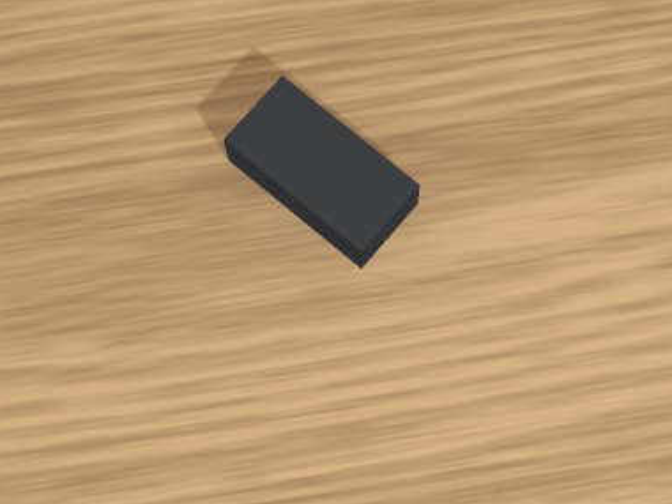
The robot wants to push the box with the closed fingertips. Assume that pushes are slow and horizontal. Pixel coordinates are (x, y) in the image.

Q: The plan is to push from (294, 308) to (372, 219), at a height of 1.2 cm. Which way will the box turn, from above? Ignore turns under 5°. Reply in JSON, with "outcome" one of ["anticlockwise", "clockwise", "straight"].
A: {"outcome": "anticlockwise"}
